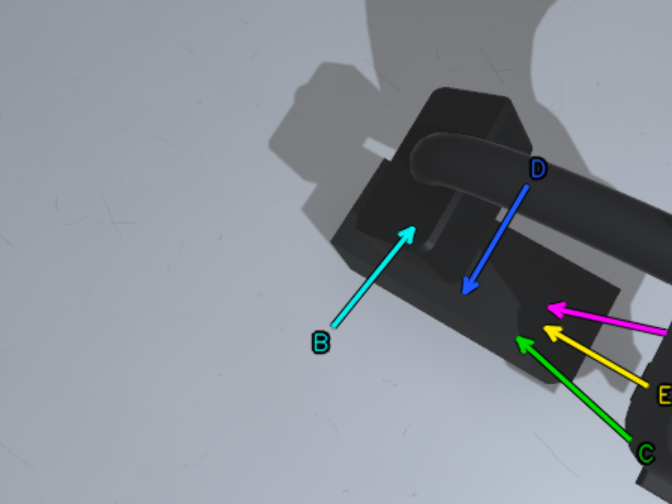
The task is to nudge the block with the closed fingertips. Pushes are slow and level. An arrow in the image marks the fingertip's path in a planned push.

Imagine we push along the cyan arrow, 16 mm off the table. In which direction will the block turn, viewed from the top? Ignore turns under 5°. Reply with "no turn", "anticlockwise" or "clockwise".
clockwise
